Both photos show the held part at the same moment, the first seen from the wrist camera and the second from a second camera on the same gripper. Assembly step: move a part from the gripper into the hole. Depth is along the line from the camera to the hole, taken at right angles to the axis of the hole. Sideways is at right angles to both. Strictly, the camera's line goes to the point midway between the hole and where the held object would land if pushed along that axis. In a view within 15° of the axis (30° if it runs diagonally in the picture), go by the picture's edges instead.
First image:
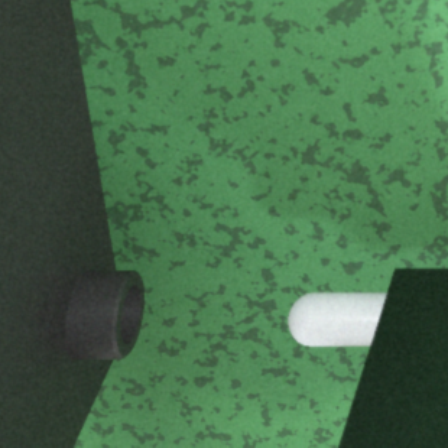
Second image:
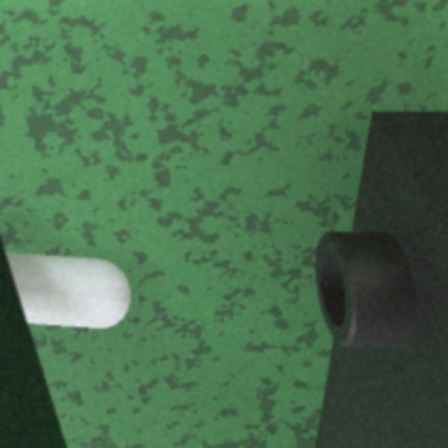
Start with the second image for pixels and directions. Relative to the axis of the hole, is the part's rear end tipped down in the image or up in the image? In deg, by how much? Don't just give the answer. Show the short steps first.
Tip at (129, 294)
10 mm back along its center line: (36, 288)
If it were straight, that would be at (36, 294)
The difference has a component of 6.3 px up in the image
At about 10.3 px/mm, that's 6.3 / 10.3 = 0.6 mm
Its rear end leans asin(0.6 / 10) = 3° that way, so its tip points down in the image
=> up, 3°

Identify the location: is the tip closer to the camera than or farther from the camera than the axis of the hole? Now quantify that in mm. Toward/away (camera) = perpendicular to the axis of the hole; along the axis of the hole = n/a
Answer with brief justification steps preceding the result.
The second image: tip at (129, 294), hole at (332, 288)
The first image: tip at (288, 319), hole at (131, 313)
Let g be the gap along the axis, d the offset away from the second image's camera, and s the offset downward in the second image
s ≈ 0.7 mm
In the second image it looks 20.8 mm out along the axis: 0.95 g + 0.32 d = 20.8
In the first image it looks 0.6 mm across the axis (down is positive): -1.0 d + 0.01 s = 0.6
Solving: g = 22.1 mm, d = -0.6 mm
=> closer, 0.6 mm

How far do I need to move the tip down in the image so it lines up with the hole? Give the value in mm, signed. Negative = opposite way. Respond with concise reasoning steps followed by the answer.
Tip at (129, 294), hole at (332, 288)
Gap along the axis ≈ 22.1 mm
Pushed straight in, it lands at (335, 294)
Its miss has a component of 6.9 px down in the image
Scale that way ≈ 10.38 px/mm
Offset = 6.9 / 10.38 = 0.7 mm
=> -0.7
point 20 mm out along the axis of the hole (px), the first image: (274, 313)
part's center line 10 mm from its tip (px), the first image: (361, 318)
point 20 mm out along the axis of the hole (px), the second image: (147, 288)
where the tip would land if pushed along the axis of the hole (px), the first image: (128, 319)
